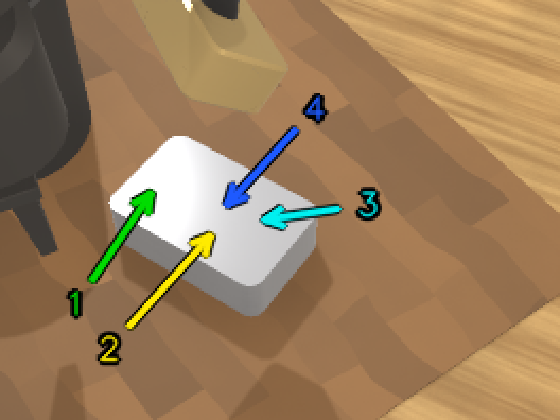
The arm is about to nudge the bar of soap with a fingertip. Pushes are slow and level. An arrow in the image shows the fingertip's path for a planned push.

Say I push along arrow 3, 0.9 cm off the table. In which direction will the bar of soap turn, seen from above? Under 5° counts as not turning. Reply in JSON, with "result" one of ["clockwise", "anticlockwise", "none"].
{"result": "clockwise"}
